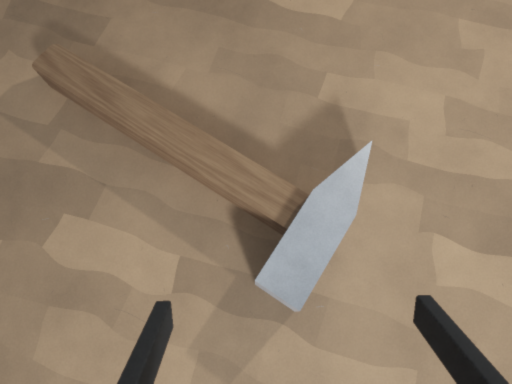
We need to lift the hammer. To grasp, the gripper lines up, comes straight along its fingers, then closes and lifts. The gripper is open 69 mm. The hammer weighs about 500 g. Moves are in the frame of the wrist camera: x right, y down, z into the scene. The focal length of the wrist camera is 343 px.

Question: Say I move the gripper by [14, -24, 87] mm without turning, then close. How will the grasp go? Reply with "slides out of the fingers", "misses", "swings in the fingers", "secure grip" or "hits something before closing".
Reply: slides out of the fingers

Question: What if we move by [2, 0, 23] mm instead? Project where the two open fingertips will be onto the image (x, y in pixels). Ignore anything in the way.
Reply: [195, 289] and [389, 285]

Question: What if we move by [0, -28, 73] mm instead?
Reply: [208, 205] and [346, 202]

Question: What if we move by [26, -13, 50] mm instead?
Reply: [261, 241] and [420, 238]

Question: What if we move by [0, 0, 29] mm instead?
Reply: [191, 285] and [377, 281]
